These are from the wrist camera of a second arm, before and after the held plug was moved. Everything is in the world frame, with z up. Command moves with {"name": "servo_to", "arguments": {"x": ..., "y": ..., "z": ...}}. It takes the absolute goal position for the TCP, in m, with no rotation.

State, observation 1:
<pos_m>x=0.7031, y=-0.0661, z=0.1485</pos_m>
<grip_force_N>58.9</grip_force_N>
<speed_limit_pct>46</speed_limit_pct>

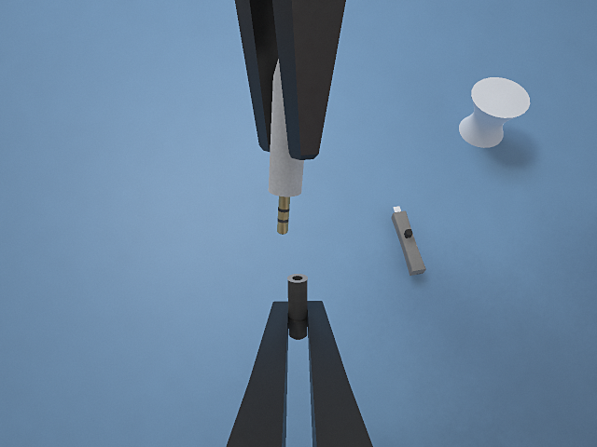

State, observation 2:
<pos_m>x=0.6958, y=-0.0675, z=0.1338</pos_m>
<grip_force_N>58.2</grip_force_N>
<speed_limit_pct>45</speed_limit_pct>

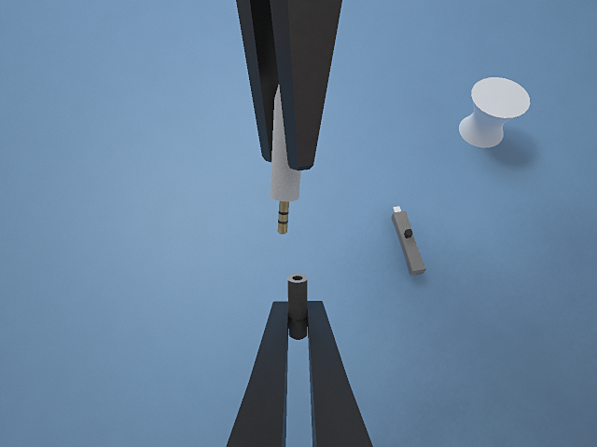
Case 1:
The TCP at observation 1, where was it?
x=0.7031, y=-0.0661, z=0.1485
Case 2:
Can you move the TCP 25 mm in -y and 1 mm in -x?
{"name": "servo_to", "arguments": {"x": 0.6948, "y": -0.0925, "z": 0.1338}}
